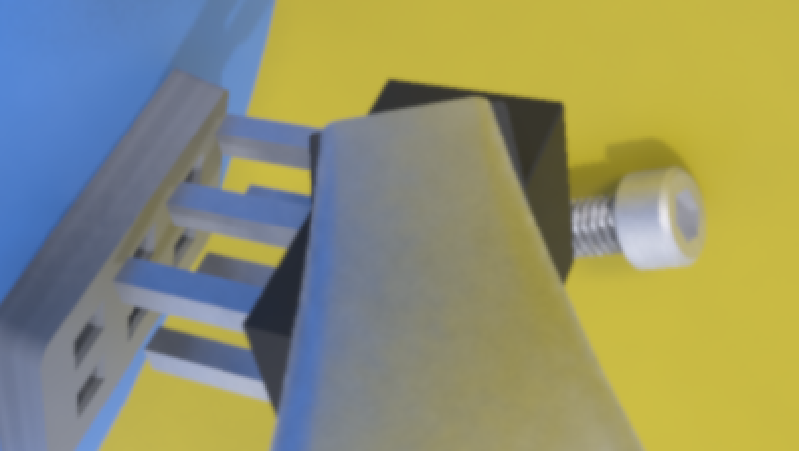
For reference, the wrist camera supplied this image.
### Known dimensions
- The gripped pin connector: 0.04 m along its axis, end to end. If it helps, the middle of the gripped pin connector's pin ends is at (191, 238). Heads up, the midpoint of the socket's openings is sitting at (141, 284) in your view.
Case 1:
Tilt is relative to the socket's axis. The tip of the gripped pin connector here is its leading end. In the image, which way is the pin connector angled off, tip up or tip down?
Tip down
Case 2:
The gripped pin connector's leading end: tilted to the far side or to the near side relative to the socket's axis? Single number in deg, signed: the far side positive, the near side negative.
18
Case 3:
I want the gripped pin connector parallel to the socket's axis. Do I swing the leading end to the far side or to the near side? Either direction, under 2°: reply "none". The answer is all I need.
near side
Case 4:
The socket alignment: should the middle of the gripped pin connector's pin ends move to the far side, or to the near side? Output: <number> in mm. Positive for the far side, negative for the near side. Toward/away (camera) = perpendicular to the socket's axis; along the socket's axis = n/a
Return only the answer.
2.8
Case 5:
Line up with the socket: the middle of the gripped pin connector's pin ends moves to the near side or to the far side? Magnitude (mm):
2.8 mm to the far side
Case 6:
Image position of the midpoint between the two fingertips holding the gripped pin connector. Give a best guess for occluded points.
(427, 238)
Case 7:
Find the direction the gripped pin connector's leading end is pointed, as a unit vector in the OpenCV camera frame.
[-0.87, -0.17, 0.46]
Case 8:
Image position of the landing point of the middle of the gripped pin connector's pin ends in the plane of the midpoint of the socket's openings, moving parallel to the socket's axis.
(162, 225)
